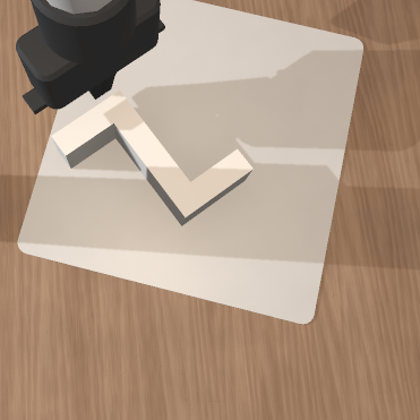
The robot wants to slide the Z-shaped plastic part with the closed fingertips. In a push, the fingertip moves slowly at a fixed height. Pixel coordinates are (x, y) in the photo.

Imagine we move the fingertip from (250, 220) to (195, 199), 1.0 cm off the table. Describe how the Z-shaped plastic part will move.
It slides along with almost no turn.
